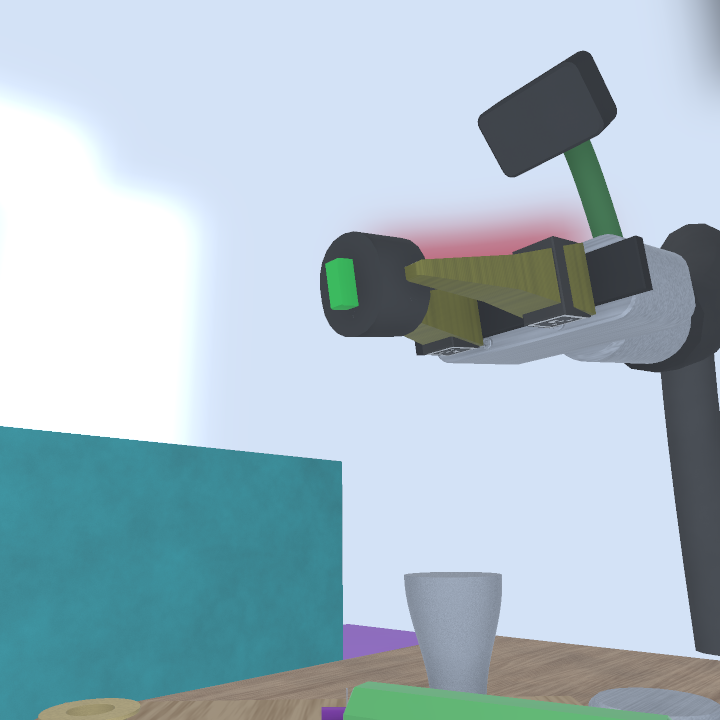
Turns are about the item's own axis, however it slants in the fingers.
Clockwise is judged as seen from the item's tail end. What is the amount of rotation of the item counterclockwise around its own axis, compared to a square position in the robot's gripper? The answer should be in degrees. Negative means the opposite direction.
2
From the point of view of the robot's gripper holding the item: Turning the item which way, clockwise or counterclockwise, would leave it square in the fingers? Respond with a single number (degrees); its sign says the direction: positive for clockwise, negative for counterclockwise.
2
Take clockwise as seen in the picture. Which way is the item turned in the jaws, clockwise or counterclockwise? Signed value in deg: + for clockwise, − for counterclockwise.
2
